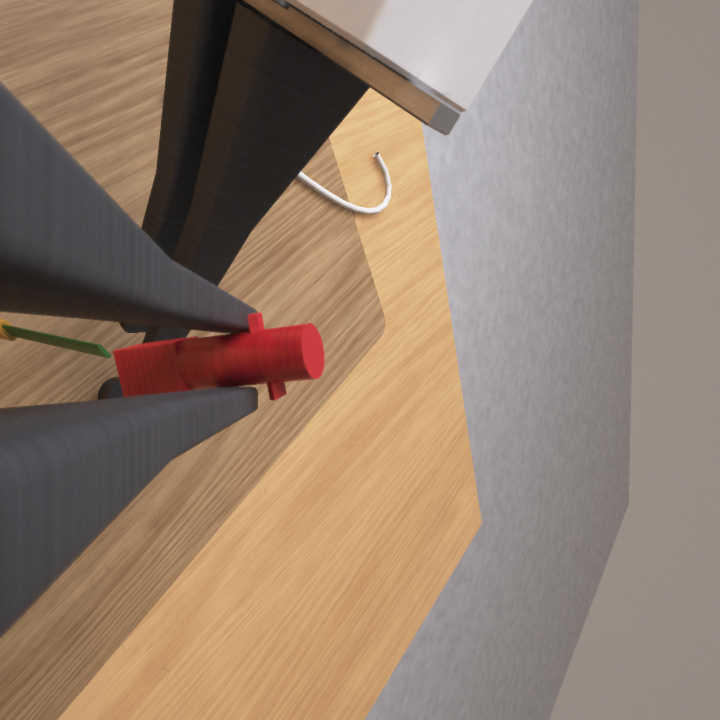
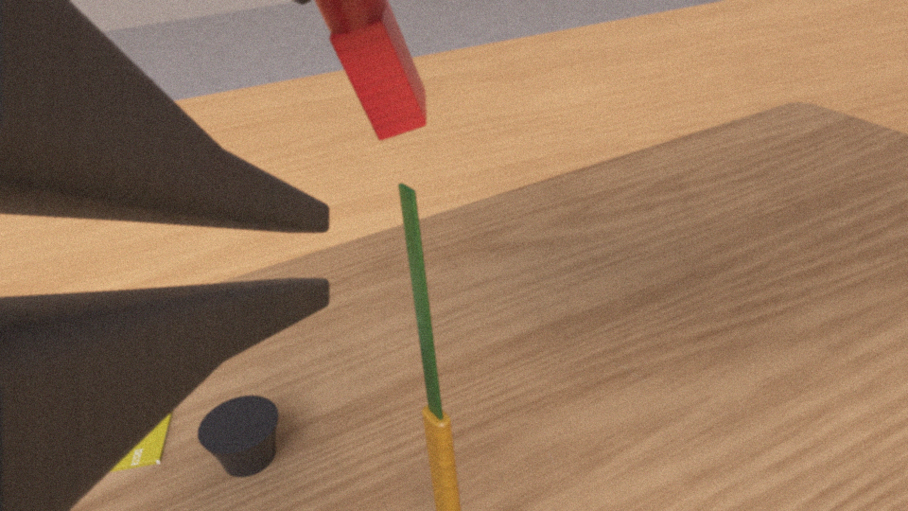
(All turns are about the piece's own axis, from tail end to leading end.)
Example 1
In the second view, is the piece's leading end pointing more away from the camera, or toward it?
Away
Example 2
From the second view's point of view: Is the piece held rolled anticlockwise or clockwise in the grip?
Anticlockwise
